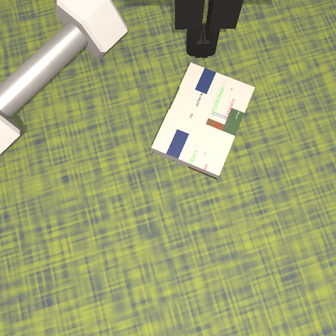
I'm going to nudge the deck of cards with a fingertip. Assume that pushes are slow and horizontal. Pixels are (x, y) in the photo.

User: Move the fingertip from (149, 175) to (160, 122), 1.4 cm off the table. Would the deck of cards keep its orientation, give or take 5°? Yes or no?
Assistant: No
